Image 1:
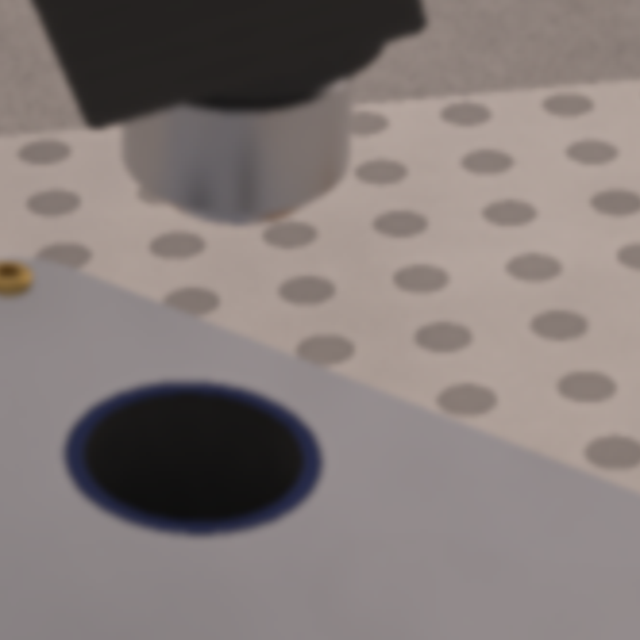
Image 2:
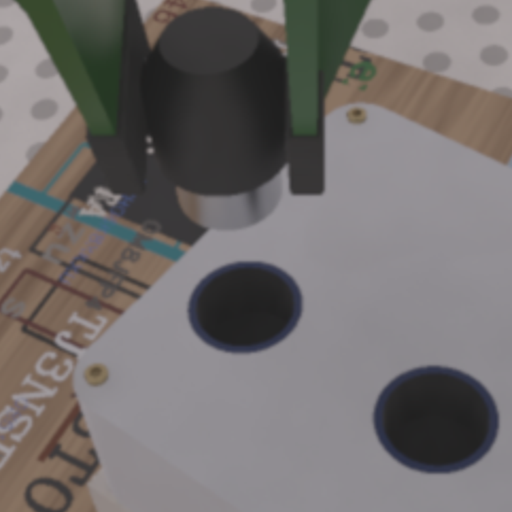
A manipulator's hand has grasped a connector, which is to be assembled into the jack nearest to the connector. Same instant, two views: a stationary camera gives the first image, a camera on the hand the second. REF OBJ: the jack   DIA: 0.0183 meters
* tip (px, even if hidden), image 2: [232, 200]
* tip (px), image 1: [235, 182]
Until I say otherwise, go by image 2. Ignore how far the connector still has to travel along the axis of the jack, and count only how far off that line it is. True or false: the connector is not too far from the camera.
False
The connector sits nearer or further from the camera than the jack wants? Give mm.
Further, 2 mm.
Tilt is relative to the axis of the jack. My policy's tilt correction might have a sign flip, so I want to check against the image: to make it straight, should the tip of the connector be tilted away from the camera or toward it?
The tip should be tilted toward the camera.
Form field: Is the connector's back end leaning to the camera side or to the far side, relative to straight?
The back end leans 2° to the camera side.
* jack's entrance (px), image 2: [245, 305]
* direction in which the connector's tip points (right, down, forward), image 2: [0.03, 0.64, 0.77]
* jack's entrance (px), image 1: [194, 455]
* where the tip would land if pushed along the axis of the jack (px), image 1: [220, 456]
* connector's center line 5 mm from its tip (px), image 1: [236, 126]
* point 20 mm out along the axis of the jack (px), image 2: [234, 235]
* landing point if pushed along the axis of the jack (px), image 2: [246, 296]
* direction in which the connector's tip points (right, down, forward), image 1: [-0.08, 0.78, 0.62]
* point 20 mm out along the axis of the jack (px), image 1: [204, 253]
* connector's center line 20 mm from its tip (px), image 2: [220, 117]
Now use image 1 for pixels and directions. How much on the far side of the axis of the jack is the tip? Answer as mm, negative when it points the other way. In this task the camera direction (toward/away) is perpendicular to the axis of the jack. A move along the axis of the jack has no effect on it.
0
